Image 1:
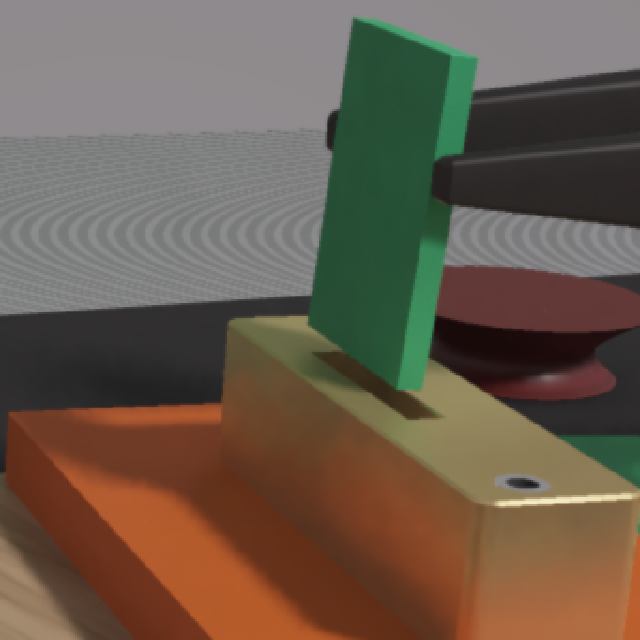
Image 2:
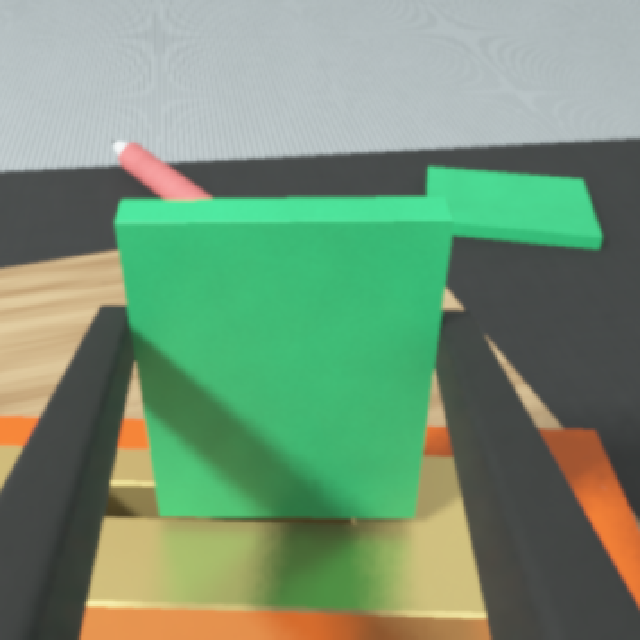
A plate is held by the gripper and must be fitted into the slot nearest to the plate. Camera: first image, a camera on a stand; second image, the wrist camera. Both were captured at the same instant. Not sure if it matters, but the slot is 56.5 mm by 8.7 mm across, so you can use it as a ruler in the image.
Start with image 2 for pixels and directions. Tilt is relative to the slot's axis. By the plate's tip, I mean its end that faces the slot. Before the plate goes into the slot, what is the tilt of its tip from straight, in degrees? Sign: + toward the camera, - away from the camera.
-3°

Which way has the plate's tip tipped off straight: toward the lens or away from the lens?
Away from the lens, by 3°.

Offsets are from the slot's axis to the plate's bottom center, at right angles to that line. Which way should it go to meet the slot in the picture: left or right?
Left

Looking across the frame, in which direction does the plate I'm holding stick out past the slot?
To the right.

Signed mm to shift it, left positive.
14 mm

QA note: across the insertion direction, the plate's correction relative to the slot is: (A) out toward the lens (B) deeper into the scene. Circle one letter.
B

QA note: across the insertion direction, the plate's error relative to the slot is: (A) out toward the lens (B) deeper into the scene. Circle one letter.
A

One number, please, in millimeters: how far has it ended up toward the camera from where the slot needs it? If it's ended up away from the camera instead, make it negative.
+3 mm
